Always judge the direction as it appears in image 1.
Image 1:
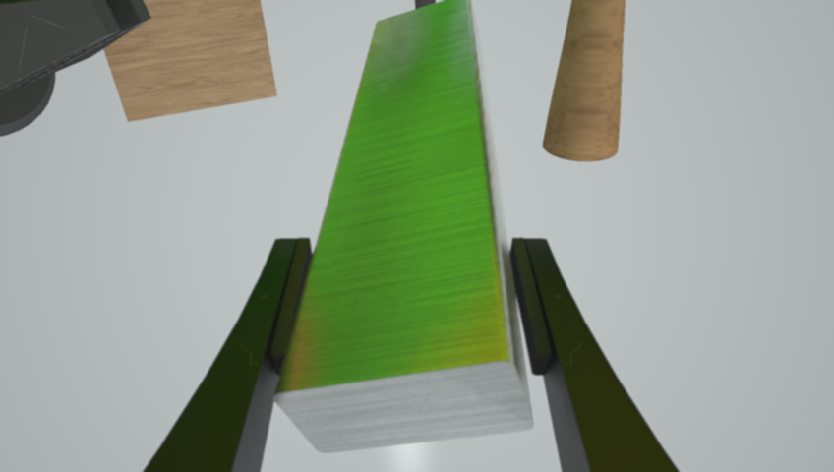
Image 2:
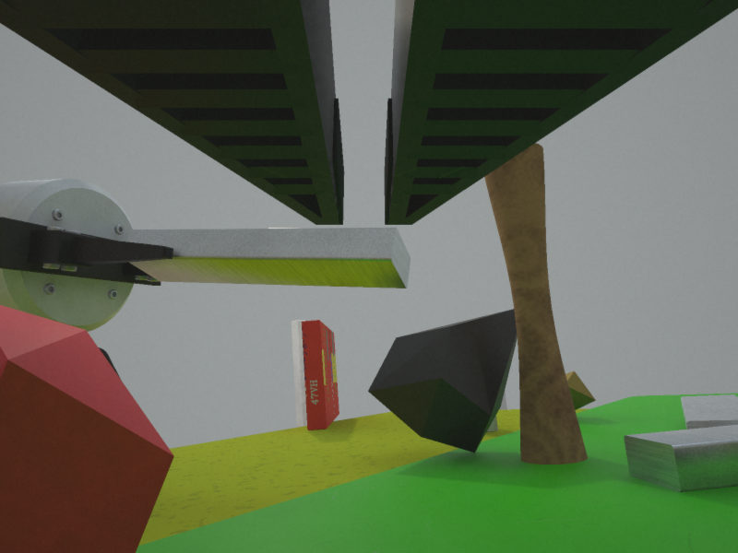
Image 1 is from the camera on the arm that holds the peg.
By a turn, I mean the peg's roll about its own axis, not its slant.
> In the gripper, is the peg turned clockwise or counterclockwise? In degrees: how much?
18° counterclockwise
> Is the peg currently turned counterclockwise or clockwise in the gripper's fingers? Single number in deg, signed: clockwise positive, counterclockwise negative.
-18
